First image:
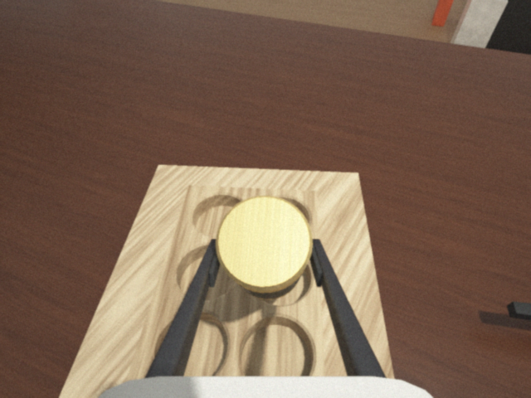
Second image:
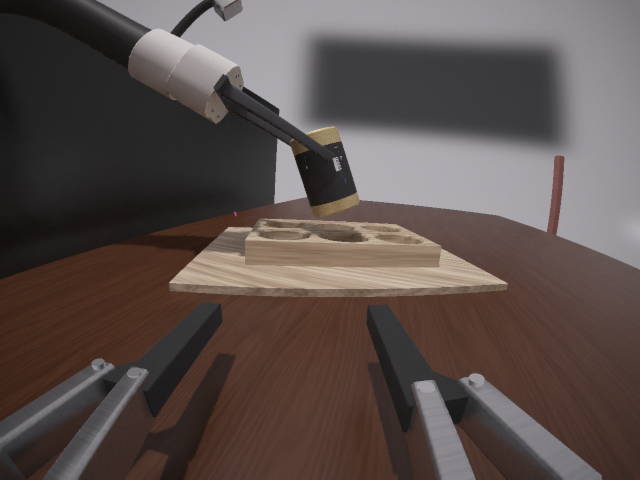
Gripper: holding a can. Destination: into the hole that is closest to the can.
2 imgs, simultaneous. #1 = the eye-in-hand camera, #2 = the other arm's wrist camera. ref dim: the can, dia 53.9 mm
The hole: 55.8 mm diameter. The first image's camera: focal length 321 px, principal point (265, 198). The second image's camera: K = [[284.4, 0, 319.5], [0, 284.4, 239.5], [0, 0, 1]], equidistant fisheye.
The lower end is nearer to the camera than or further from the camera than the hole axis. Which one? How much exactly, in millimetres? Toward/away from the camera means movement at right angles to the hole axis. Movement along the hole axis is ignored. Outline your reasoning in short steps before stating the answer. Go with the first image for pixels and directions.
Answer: The first image: lower end at (268, 265), hole at (279, 273)
The second image: lower end at (336, 209), hole at (343, 236)
Let g be the gap along the axis, d the offset away from the first image's camera, and s the offset to the right in the first image
s ≈ -9.9 mm
In the first image it looks 6.4 mm out along the axis: 0.48 g + 0.88 d + 0.03 s = 6.4
In the second image it looks 28.6 mm out along the axis: 0.98 g + 0.05 d - 0.19 s = 28.6
Solving: g = 27.6 mm, d = -7.5 mm
Final answer: Nearer, 7.5 mm
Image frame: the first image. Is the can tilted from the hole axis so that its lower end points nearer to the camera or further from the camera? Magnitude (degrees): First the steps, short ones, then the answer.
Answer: Lower end at (268, 265)
50 mm back along its center line: (266, 252)
If it were straight, that would be at (268, 228)
The difference has a component of 22.1 px nearer to the camera
At about 1.24 px/mm, that's 22.1 / 1.24 = 17.8 mm
Its upper end leans asin(17.8 / 50) = 21° that way, so its lower end points further from the camera
Final answer: Further, 21°
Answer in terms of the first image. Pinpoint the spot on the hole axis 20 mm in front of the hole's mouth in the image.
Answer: (280, 262)
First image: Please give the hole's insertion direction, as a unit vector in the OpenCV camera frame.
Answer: [0.01, 0.66, 0.75]
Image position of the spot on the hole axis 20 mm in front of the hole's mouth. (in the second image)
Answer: (344, 217)
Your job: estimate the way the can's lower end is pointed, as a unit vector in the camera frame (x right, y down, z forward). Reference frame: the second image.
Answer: [0.30, 0.92, 0.24]
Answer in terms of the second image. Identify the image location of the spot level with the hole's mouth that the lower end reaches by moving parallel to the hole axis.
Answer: (335, 234)
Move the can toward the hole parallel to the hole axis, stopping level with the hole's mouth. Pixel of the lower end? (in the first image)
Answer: (268, 281)
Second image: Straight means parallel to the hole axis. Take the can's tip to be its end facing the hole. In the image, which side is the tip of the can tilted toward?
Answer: Right
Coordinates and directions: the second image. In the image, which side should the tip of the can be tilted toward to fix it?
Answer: Left
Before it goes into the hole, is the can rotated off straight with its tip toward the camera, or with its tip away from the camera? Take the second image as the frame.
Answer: It's rotated with its tip away from the camera.
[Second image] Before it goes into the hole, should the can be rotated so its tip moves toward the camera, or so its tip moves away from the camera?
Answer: It should be rotated so its tip moves toward the camera.
